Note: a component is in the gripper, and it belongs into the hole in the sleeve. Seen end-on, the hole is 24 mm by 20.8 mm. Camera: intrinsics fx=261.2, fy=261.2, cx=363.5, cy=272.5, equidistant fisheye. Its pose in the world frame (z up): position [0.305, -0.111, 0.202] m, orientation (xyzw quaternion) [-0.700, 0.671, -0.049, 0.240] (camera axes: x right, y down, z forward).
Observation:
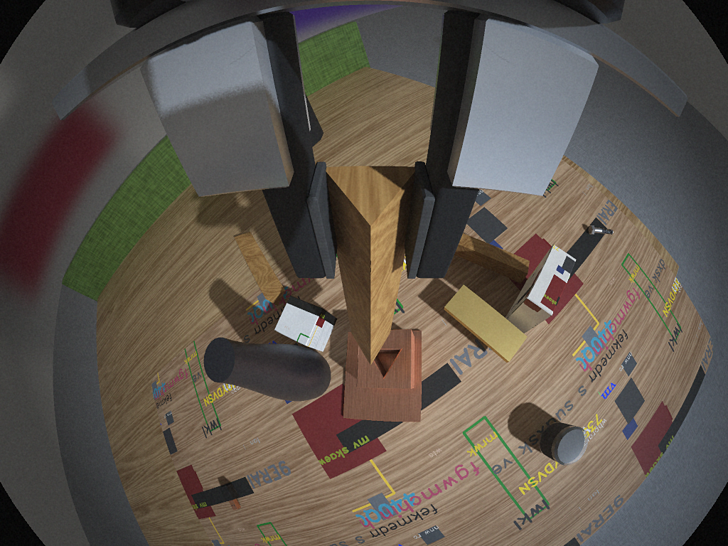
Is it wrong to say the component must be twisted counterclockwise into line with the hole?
Yes
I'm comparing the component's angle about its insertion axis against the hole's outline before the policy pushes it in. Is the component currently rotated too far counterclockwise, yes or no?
Yes.
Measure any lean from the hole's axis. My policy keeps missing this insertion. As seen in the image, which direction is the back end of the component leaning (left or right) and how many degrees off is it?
Right, 13.3 degrees
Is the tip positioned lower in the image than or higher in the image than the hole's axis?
higher
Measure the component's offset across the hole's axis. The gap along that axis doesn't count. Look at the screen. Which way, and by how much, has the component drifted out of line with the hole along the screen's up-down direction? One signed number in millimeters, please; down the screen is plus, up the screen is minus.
-5 mm
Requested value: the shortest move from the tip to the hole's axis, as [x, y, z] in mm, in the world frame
[-4.9, -0.2, 0.0]
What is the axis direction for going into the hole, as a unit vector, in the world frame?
[0.00, 0.00, -1.00]
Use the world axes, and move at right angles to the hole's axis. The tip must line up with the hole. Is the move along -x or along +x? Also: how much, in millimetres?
-x, 5 mm
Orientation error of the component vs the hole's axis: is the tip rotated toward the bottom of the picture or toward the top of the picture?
down
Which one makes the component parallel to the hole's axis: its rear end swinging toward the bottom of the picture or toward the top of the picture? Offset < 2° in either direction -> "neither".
down
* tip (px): (370, 343)
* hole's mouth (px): (384, 358)
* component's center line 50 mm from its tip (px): (370, 306)
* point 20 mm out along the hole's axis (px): (378, 356)
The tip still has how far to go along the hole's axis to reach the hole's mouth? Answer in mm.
Unclear when looking along the axis: about 28 to 48 mm. A look from the side would settle it.
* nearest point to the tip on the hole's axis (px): (370, 351)
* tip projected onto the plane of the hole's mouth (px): (384, 352)
